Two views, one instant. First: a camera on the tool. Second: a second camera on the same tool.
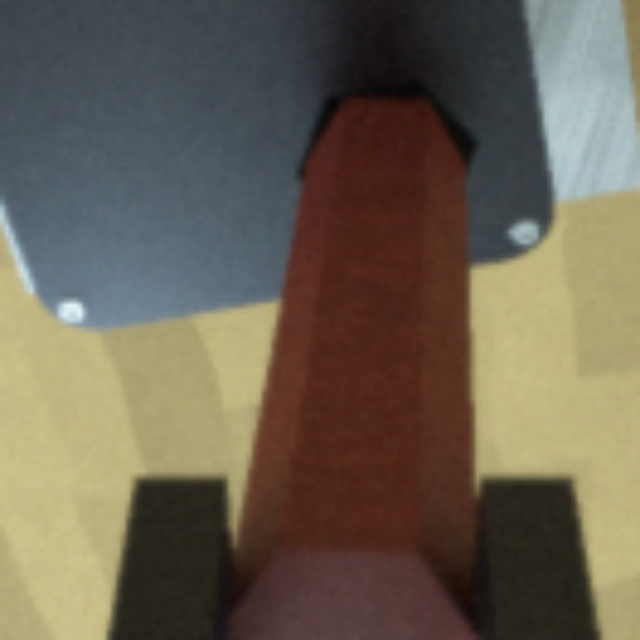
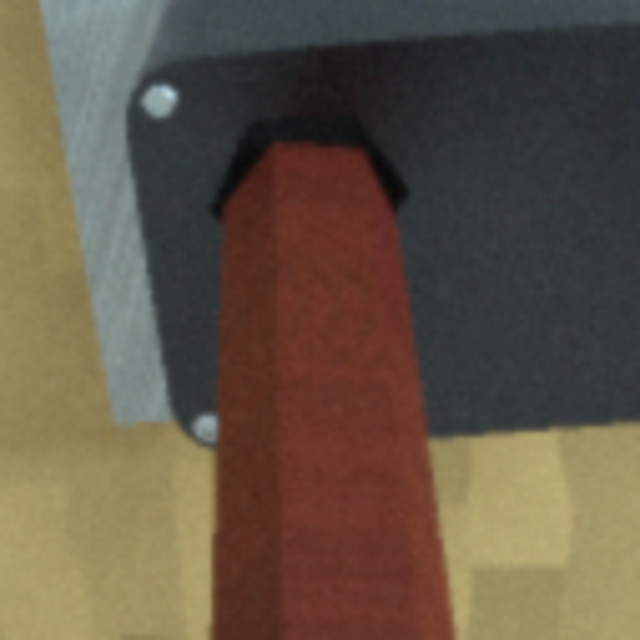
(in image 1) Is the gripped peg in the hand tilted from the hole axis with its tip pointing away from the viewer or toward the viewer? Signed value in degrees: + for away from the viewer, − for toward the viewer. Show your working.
Tip at x=386, y=163
50 mm back along its center line: x=372, y=339
If it were straight, that would be at x=395, y=373
The difference has a component of 33.6 px toward the viewer
At about 6.53 px/mm, that's 33.6 / 6.53 = 5.1 mm
Its rear end leans asin(5.1 / 50) = 6° that way, so its tip points away from the viewer
So: 6

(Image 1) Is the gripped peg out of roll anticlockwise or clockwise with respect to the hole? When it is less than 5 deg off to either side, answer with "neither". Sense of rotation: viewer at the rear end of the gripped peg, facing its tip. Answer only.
Clockwise

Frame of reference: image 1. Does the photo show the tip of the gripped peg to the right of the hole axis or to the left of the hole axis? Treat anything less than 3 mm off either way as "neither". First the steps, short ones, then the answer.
Tip at x=386, y=163, hole at x=387, y=159
Gap along the axis ≈ 2.5 mm
Pushed straight in, it lands at x=385, y=155
Its miss has a component of 1.6 px to the left
Scale that way ≈ 6.57 px/mm
Offset = 1.6 / 6.57 = 0.2 mm
So: neither

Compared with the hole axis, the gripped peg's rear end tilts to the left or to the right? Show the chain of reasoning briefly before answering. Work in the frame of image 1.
Tip at x=386, y=163
50 mm back along its center line: x=372, y=339
If it were straight, that would be at x=395, y=373
The difference has a component of 21.2 px to the left
At about 8.24 px/mm, that's 21.2 / 8.24 = 2.6 mm
Its rear end leans asin(2.6 / 50) = 3° that way, so its tip points to the right
So: Left

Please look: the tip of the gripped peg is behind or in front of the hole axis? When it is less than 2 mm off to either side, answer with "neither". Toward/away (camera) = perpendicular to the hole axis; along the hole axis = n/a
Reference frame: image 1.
neither

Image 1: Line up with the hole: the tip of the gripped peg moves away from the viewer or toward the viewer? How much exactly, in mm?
Away, 0.9 mm
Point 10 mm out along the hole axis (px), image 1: x=389, y=194
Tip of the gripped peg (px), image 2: x=310, y=212
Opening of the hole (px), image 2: x=309, y=199
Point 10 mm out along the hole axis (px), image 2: x=307, y=229
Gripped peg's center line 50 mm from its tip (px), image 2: x=323, y=435
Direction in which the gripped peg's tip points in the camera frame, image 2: [-0.04, -0.58, 0.81]
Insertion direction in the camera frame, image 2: [0.00, -0.49, 0.87]
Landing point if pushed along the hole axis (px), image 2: x=310, y=205

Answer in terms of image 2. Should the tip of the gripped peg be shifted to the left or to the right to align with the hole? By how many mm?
Left, 0.2 mm
